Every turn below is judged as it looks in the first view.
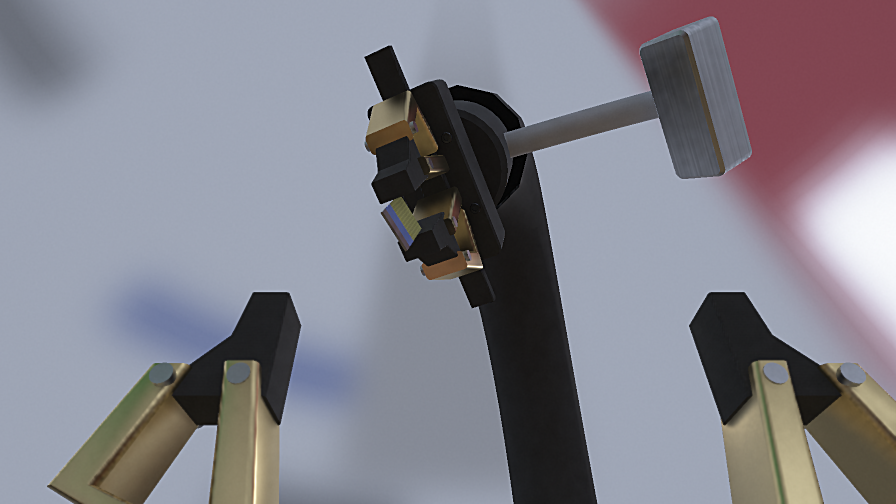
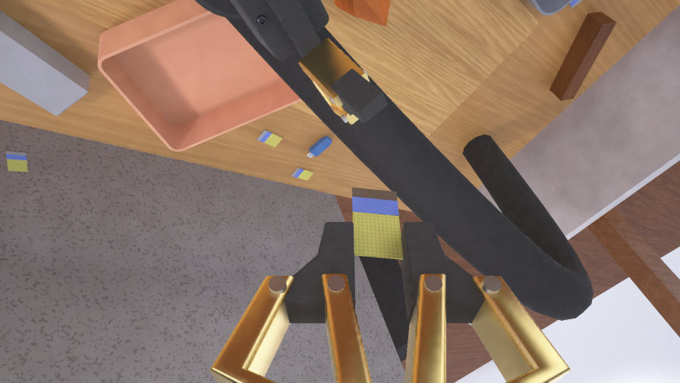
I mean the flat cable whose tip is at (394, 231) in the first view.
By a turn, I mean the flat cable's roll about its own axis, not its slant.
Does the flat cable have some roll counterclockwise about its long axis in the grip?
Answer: Yes
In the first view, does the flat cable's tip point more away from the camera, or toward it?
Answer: Toward
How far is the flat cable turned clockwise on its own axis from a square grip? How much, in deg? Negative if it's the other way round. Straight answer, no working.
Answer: -9
